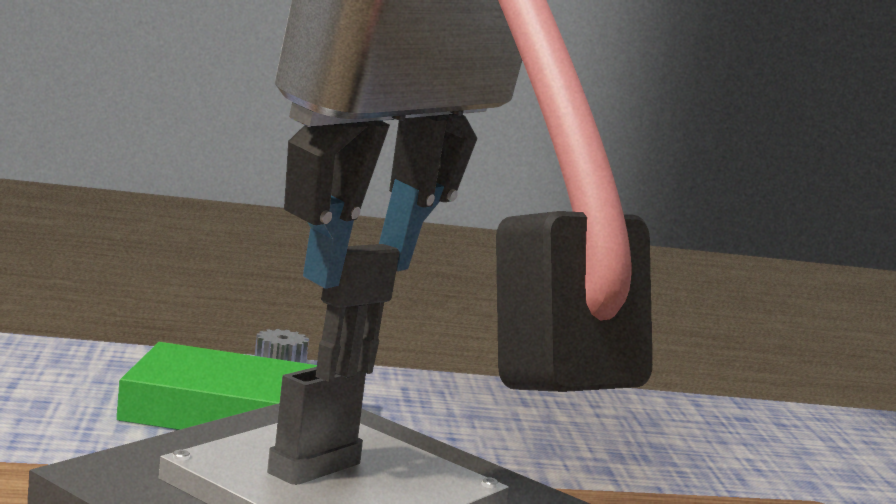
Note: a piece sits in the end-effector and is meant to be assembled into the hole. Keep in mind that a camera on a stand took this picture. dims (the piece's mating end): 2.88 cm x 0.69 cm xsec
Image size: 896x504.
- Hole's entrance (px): [325, 372]
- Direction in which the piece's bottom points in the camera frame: [-0.17, 0.97, 0.17]
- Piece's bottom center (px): [344, 374]
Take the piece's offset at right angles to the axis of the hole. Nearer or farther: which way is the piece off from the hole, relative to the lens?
Nearer
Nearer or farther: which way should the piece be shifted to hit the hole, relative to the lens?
Farther
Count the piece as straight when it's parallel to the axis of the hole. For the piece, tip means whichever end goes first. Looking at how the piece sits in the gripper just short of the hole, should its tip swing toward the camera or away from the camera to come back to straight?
Its tip should swing 3° away from the camera.
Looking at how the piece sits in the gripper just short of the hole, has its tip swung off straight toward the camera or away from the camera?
Its tip has swung 3° toward the camera.
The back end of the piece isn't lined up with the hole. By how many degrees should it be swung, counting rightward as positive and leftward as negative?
-3°
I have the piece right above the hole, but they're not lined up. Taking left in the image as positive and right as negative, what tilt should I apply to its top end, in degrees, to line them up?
3°
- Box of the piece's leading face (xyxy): [315, 368, 373, 381]
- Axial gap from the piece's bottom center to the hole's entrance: 2 mm
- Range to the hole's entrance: 50.2 cm
